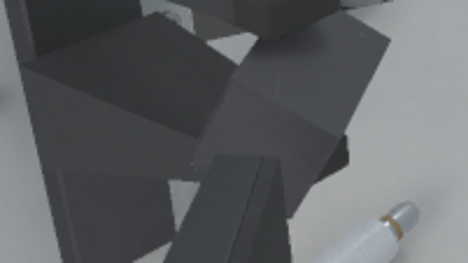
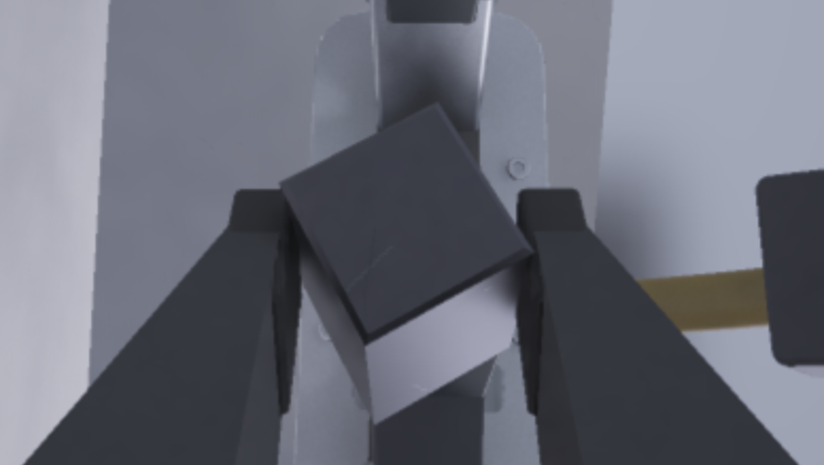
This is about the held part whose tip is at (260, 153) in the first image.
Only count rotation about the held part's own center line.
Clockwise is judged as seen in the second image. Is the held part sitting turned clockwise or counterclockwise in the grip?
Counterclockwise

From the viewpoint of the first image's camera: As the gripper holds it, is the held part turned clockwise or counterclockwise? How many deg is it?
Clockwise, 29°

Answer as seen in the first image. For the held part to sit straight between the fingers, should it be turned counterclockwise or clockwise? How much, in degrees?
Counterclockwise, 29°

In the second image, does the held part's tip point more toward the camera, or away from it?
Away
